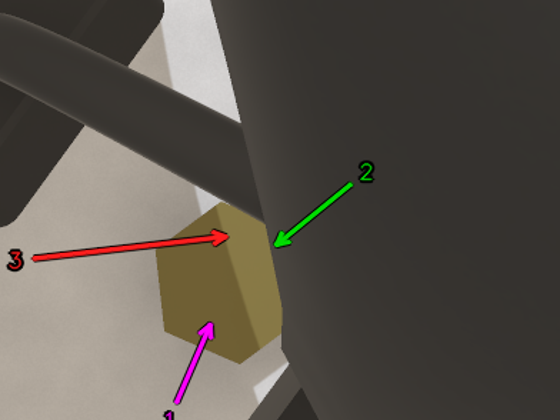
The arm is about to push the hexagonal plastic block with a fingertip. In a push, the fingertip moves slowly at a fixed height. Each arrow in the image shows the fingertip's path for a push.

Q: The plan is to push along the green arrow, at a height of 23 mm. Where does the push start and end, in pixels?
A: From (350, 184) to (276, 244)

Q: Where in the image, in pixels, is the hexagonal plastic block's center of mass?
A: (230, 283)

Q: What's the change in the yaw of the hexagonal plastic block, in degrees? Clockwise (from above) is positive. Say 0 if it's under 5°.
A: 0
